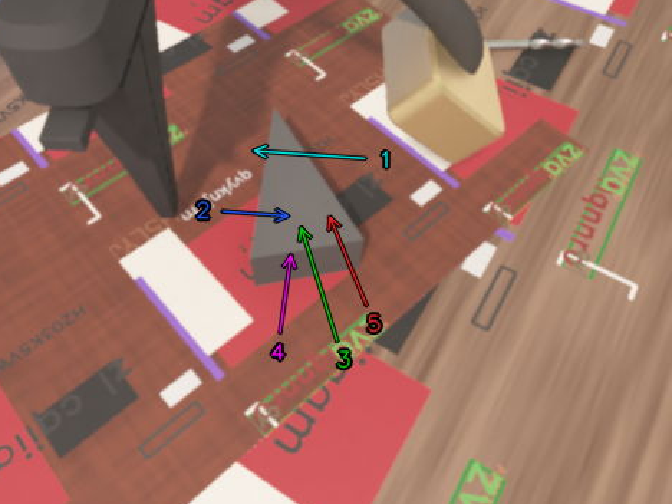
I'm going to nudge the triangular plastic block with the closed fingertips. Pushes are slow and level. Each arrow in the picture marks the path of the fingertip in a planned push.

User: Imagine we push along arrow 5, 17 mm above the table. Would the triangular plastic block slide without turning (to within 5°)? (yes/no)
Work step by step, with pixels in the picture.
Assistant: The push goes from (366, 305) to (329, 217).
In the picture, it goes mostly up.
The center of mass is at (295, 212).
The push's line passes right of the center of mass.
Pushing up, right of the center of mass, turns it counterclockwise.
Answer: no
